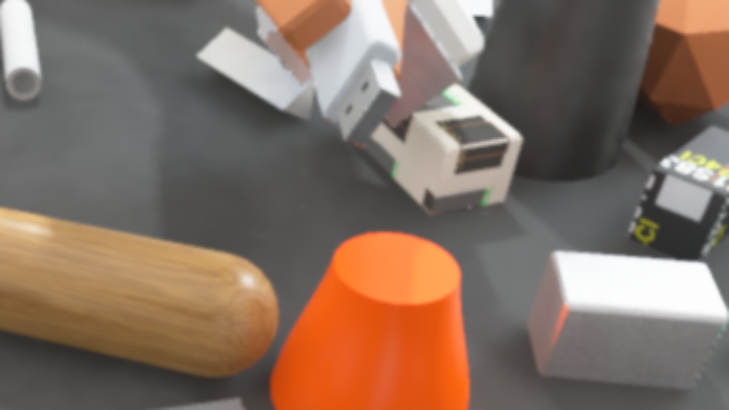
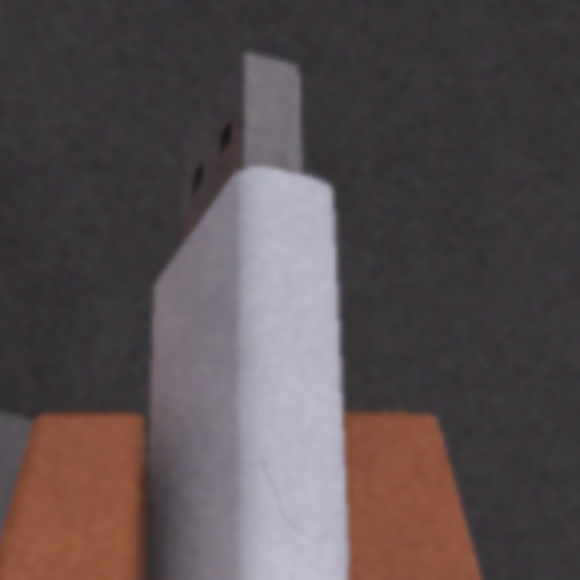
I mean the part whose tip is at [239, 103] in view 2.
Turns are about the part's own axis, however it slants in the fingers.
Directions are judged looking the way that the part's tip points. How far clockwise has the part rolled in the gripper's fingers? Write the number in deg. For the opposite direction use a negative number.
22.8
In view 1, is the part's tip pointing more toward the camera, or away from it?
toward
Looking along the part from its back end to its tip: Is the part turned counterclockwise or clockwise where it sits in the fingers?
clockwise
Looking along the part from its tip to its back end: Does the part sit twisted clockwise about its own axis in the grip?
no
